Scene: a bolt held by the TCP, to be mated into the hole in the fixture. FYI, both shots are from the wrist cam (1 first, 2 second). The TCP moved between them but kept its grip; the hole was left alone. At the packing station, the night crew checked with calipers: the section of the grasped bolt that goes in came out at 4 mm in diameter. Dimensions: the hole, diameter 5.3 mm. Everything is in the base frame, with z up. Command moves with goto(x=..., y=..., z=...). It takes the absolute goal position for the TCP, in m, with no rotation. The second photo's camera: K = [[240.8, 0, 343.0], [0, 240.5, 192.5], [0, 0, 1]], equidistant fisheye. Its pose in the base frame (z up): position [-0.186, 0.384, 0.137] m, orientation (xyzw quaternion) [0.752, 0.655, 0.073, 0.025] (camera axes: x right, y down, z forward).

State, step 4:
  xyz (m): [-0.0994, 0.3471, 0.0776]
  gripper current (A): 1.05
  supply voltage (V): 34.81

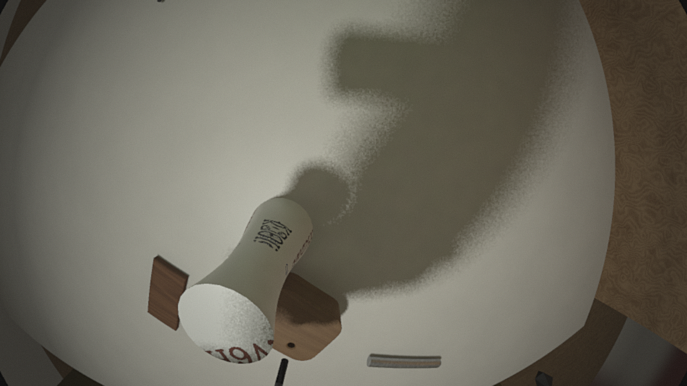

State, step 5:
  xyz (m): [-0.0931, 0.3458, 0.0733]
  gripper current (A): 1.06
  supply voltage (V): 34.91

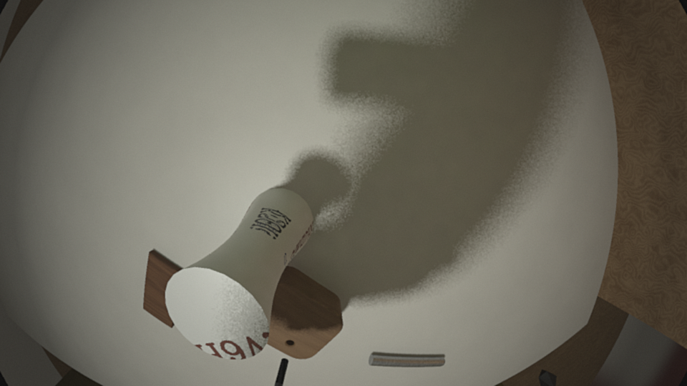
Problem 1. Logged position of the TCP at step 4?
[-0.0994, 0.3471, 0.0776]
